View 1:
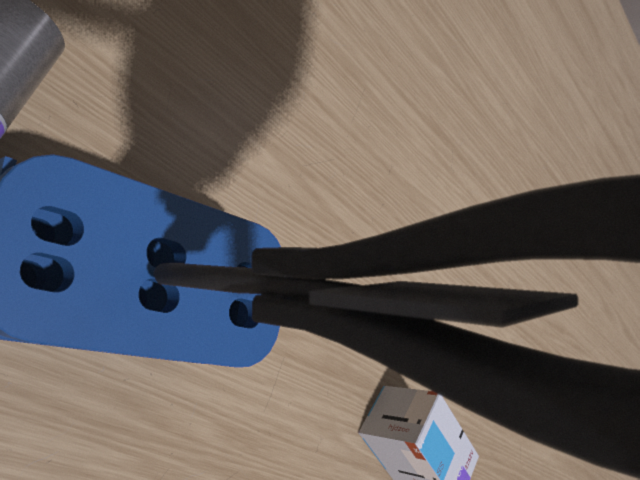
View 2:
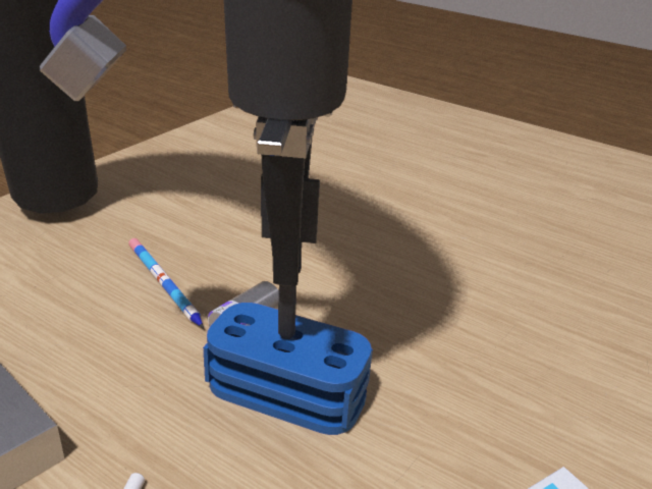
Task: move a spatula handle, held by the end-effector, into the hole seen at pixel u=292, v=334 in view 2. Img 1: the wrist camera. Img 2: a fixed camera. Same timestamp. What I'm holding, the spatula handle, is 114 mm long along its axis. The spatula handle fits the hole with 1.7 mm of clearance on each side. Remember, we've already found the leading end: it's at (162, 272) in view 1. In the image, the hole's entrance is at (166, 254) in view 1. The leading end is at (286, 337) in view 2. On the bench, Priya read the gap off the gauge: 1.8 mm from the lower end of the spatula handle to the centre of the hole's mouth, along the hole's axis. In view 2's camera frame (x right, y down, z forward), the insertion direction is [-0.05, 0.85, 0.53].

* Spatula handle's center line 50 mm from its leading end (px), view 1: (278, 283)
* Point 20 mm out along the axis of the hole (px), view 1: (205, 250)
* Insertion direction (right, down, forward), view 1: [-0.72, 0.08, 0.69]
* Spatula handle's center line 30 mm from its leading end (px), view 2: (287, 300)
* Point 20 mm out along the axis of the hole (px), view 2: (293, 308)
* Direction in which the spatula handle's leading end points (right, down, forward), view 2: [-0.05, 0.79, 0.61]
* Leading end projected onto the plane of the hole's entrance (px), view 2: (286, 339)
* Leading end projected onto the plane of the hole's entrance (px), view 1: (159, 273)
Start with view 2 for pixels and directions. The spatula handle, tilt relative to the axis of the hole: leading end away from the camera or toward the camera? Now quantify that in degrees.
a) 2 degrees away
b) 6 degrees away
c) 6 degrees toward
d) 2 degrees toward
b
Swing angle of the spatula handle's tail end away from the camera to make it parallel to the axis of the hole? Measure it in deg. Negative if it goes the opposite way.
6
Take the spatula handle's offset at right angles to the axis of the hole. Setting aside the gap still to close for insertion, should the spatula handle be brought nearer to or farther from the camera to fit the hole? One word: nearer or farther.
farther
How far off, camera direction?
5 mm too close to the camera.
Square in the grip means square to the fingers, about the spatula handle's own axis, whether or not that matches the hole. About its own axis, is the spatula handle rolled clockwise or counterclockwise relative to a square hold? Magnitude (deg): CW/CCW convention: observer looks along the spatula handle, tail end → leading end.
0 degrees
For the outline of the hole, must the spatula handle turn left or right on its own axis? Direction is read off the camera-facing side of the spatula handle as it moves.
Left
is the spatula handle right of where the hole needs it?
no
